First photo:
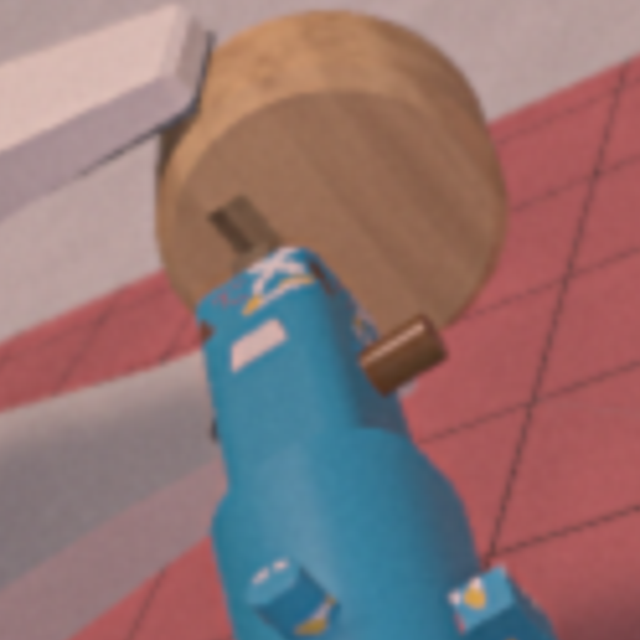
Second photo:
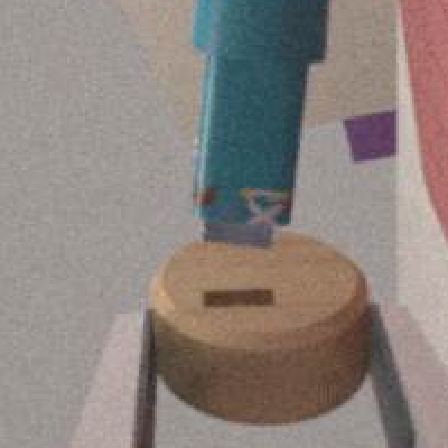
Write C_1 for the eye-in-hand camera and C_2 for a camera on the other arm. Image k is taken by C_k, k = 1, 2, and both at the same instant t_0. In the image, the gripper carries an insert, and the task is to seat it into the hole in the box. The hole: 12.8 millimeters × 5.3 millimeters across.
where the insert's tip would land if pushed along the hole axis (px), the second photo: (238, 291)
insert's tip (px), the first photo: (277, 284)
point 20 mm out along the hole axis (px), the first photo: (265, 347)
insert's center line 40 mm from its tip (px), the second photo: (260, 21)
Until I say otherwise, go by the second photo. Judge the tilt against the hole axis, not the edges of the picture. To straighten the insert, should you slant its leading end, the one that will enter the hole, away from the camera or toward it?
away
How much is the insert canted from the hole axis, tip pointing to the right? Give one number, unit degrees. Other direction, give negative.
-8
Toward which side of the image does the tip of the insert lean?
Left
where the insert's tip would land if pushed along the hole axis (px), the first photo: (272, 234)
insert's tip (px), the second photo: (236, 239)
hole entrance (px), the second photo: (238, 297)
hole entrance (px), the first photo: (257, 243)
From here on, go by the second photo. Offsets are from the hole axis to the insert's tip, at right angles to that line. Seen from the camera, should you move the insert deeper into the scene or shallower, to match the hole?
Shallower
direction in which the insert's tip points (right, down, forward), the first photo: [-0.14, -0.47, 0.87]
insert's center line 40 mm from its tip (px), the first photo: (349, 566)
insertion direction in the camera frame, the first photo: [-0.02, -0.39, 0.92]
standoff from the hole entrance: 10.1 mm
